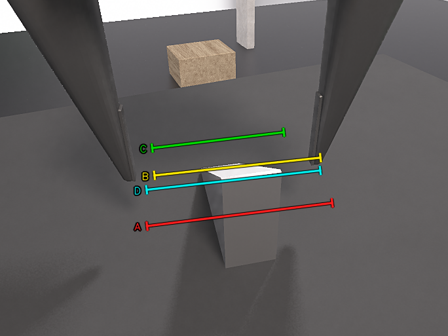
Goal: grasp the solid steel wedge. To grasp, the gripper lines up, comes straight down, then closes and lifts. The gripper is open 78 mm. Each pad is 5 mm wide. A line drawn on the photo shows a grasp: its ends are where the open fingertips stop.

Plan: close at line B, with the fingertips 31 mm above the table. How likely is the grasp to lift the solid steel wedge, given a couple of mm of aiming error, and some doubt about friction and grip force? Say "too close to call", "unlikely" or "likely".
unlikely
